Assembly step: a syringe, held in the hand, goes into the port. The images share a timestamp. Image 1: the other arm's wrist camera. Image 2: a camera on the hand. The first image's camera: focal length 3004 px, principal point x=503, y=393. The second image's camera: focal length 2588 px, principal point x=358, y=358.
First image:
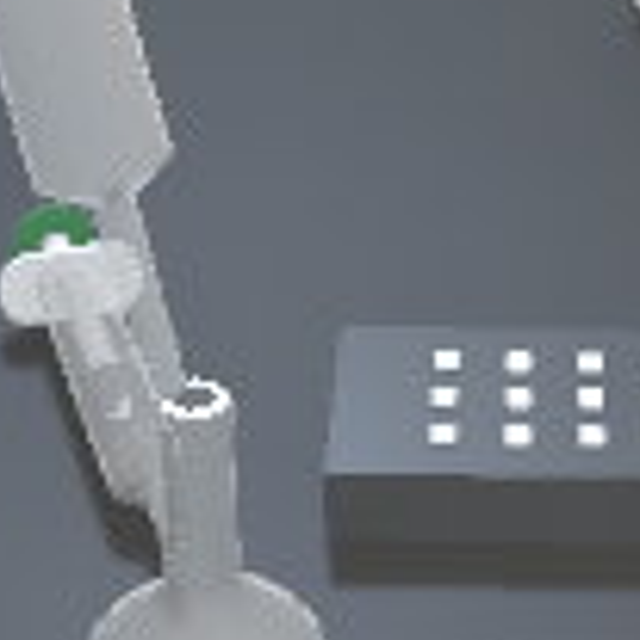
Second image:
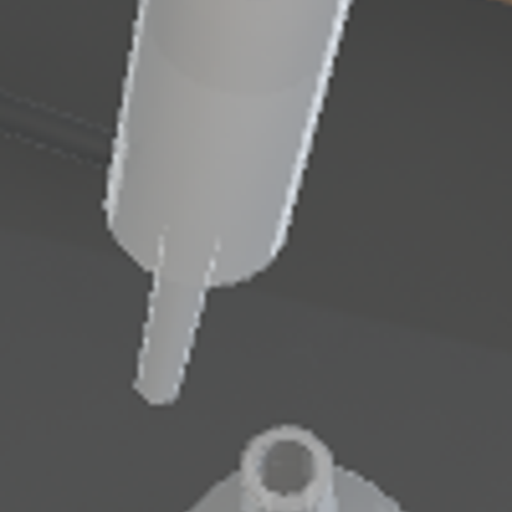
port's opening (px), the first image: x=193, y=397
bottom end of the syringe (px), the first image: x=170, y=391
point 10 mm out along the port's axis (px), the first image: x=188, y=310
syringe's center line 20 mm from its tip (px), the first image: x=111, y=197
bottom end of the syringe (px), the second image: x=157, y=386
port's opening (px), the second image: x=286, y=467
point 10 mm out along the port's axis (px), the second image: x=283, y=422
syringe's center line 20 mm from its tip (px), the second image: x=191, y=235
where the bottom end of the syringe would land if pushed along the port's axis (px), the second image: x=164, y=421
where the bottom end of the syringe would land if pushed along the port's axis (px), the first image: x=174, y=457

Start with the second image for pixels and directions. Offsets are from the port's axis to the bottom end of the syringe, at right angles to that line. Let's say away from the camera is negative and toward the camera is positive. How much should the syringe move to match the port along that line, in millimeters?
+5.2 mm

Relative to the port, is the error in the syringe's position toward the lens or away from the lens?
Away from the lens

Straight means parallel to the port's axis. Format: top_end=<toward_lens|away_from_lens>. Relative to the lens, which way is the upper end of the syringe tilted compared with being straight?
top_end=away_from_lens

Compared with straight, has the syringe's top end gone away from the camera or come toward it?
Away

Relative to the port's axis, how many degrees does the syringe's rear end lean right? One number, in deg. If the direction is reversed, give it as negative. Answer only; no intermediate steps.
12

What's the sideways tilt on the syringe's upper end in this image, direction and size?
Right, 12°

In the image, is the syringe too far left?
Yes

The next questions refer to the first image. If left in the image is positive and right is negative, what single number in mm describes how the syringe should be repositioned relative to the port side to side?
-2.1 mm

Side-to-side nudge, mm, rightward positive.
2.1 mm

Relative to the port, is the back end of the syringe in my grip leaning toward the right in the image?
No
